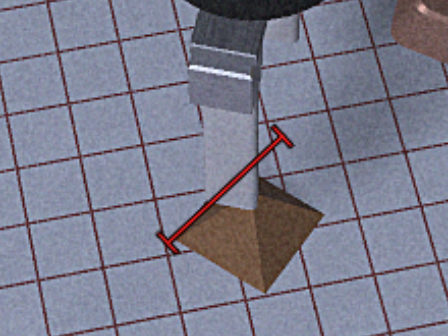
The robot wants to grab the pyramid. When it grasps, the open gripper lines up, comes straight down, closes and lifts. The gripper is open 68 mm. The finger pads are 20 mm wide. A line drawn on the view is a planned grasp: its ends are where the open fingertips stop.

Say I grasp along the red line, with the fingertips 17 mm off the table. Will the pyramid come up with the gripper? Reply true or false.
false
